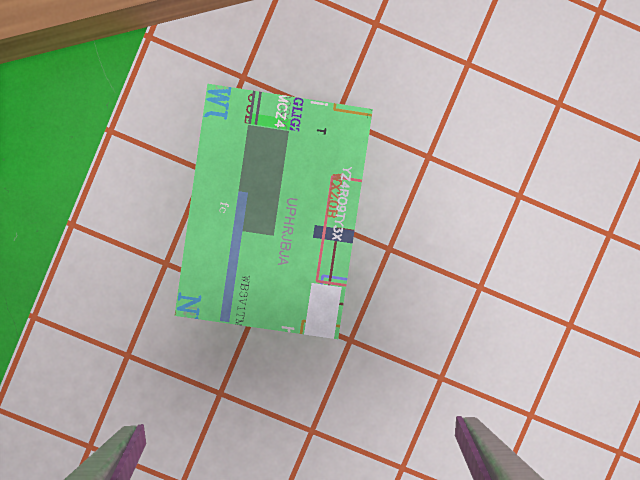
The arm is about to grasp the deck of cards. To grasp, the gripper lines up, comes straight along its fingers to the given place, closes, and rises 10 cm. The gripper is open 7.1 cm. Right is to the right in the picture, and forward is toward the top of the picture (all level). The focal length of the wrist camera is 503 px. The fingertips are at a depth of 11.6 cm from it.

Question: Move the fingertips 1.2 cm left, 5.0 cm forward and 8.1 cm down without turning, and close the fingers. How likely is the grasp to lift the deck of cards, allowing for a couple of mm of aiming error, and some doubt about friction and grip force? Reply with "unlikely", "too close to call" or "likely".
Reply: likely

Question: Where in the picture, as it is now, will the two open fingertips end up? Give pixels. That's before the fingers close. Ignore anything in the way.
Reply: [182, 217] and [365, 214]

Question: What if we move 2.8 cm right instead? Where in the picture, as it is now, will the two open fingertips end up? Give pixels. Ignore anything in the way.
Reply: [269, 432] and [576, 424]

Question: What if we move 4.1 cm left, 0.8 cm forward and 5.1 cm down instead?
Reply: [71, 347] and [288, 342]

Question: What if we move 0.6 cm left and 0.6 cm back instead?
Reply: [119, 457] and [428, 449]

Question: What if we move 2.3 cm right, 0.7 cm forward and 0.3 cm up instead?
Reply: [246, 405] and [561, 397]
